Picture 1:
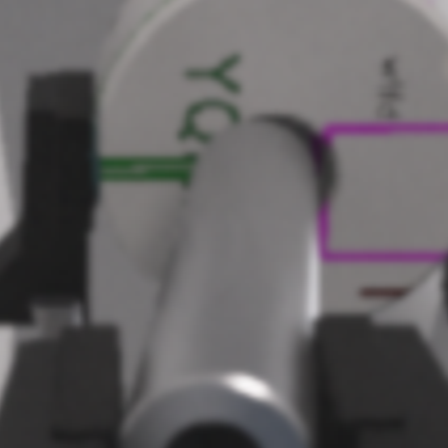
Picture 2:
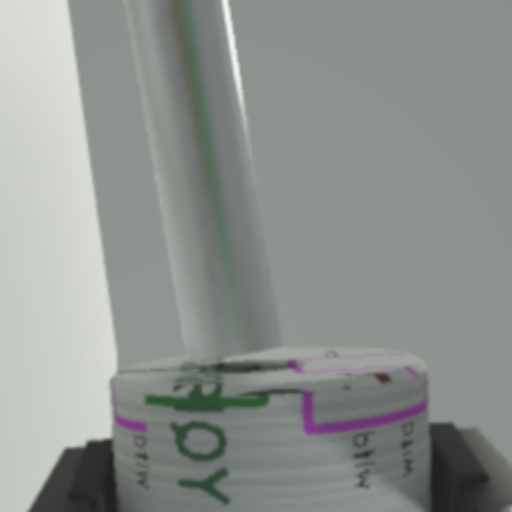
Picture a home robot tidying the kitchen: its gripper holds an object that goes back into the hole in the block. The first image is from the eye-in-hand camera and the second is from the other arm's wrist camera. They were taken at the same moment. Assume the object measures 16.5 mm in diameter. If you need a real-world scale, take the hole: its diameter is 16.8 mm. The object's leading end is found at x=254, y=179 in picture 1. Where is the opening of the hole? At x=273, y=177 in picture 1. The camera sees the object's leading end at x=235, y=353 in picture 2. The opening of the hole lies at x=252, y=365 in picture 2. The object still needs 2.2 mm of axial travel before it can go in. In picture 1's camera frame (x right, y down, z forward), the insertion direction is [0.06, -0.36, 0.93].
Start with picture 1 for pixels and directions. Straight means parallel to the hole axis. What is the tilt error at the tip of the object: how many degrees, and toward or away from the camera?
5° away from the camera
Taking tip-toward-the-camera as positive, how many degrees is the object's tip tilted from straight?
-5 degrees
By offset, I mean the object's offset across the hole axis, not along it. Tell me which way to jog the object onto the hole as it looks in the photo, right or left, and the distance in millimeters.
Right, 3 millimeters
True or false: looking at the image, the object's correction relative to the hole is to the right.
True
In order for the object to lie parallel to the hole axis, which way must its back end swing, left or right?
Right
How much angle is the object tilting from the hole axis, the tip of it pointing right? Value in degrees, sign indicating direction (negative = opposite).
6
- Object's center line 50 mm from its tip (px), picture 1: x=236, y=306
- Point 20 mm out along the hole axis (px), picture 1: x=287, y=228
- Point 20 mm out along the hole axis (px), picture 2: x=246, y=247
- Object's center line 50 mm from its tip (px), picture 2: x=185, y=58
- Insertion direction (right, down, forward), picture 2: [0.06, 0.99, 0.14]
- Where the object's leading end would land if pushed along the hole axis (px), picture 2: x=235, y=366
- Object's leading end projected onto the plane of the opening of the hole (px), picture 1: x=253, y=174
